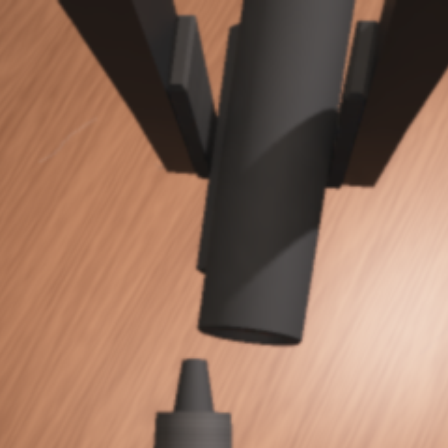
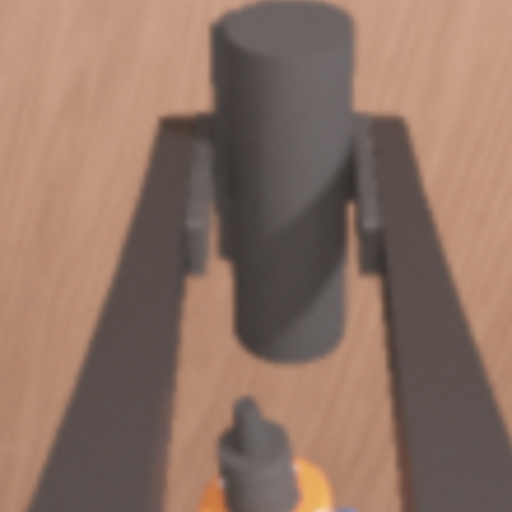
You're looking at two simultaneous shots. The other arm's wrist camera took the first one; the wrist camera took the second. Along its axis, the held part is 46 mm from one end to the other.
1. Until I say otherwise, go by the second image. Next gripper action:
Swing the held part's rear end 7.1 degrees left and 3.9 degrees farther from the camera, pivoting on its leading end. Move the held part 7.6 mm left and 8.3 mm closer to the camera. Then slide it straight on.
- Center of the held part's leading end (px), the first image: (248, 337)
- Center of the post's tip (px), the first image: (194, 360)
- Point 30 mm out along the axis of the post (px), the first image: (198, 128)
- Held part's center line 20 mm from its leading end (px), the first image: (269, 196)
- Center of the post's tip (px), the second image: (244, 404)
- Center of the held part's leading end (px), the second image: (289, 328)
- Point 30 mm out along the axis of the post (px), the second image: (208, 214)
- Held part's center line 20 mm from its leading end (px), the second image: (289, 208)
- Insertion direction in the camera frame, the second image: [0.13, 0.86, 0.50]
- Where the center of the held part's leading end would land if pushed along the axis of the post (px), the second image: (293, 354)
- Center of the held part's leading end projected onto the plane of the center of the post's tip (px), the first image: (248, 369)

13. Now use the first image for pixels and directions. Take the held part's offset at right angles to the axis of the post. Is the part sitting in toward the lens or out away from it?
out

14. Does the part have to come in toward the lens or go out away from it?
in
